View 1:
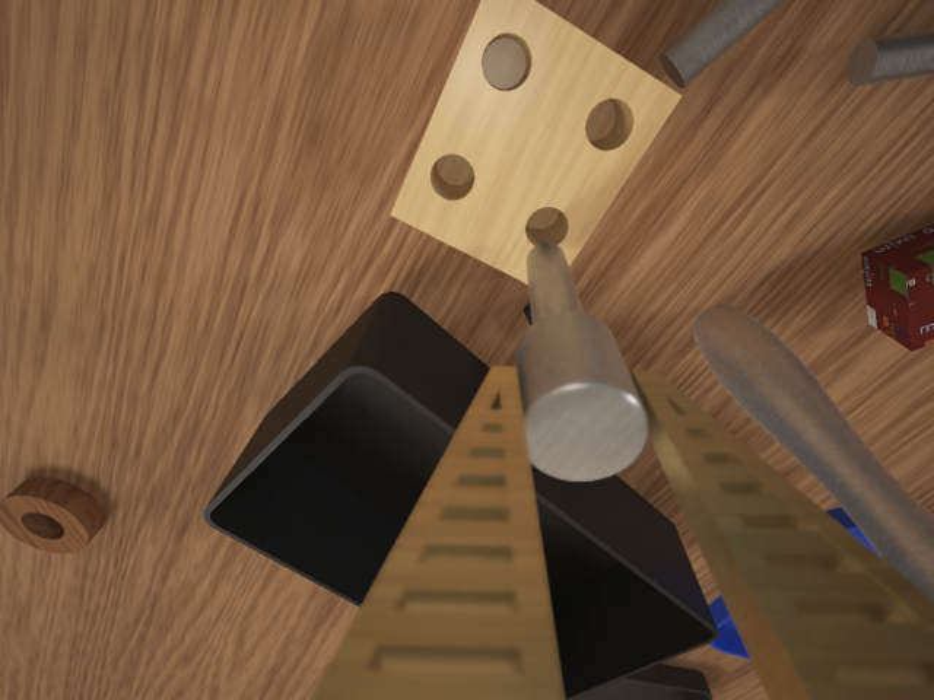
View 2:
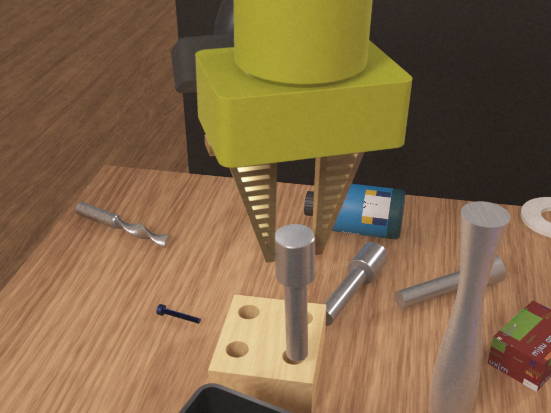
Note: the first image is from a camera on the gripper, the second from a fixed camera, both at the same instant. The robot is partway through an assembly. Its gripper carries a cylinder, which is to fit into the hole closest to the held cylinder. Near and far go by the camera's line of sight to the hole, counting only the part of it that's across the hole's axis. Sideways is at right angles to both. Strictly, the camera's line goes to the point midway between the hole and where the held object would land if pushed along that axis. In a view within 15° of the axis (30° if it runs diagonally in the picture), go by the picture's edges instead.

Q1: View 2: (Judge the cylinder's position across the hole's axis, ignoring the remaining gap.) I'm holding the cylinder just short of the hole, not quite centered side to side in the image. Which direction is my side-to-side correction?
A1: Leftward.

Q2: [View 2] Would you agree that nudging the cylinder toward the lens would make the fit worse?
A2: Yes

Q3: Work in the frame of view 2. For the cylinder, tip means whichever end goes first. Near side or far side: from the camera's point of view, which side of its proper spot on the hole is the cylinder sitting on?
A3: Near side

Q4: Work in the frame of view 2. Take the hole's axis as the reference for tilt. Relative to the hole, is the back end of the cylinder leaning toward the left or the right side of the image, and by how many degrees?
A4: Toward the left side, 2 degrees
